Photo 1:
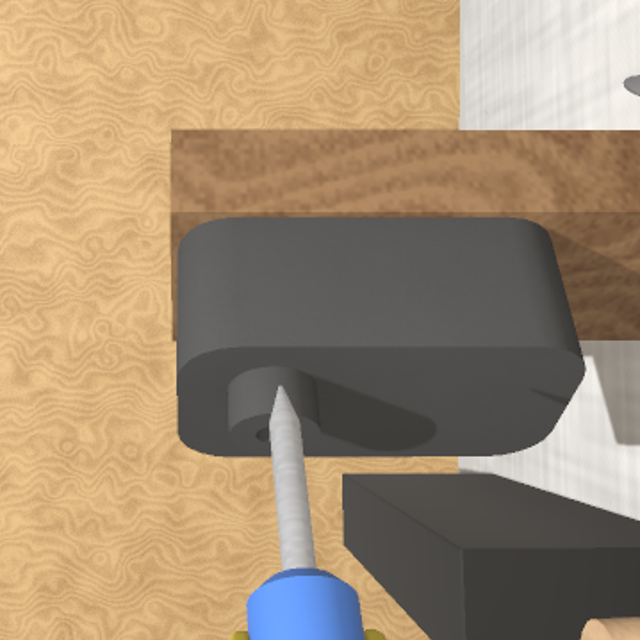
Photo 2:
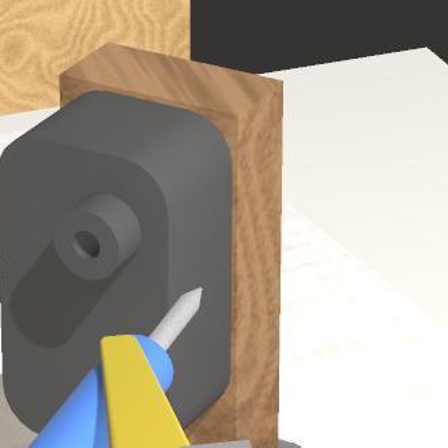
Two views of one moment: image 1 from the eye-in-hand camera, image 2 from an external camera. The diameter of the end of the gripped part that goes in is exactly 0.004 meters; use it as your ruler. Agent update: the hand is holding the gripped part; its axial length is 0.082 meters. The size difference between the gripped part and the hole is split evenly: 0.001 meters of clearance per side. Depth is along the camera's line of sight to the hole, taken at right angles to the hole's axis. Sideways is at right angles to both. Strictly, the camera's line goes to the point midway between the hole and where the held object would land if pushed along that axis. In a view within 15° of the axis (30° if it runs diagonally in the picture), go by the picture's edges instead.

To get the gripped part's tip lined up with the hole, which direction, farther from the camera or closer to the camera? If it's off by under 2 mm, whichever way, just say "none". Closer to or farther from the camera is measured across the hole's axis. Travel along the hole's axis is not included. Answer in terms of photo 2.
Farther
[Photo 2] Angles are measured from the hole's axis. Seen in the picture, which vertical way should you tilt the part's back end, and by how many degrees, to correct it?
Up, 7°
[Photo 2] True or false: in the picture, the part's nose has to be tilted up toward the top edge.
False
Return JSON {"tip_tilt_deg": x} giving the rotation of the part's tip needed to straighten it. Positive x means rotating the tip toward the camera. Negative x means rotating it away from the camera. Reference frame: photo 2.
{"tip_tilt_deg": 5}
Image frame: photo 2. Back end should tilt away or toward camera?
away
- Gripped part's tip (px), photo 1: [280, 386]
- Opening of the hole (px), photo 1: [274, 434]
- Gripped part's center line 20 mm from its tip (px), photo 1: [294, 520]
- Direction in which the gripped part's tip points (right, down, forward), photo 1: [-0.03, -0.69, 0.72]
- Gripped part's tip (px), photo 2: [200, 288]
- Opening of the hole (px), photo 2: [86, 245]
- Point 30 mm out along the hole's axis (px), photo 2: [1, 309]
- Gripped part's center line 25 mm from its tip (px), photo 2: [151, 351]
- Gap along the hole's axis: 8 mm
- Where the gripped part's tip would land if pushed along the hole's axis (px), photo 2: [220, 271]
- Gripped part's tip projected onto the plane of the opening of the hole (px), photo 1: [277, 337]
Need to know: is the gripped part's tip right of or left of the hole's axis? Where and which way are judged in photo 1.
Right
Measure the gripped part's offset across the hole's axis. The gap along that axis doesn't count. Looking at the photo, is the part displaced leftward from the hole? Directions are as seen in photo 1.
No
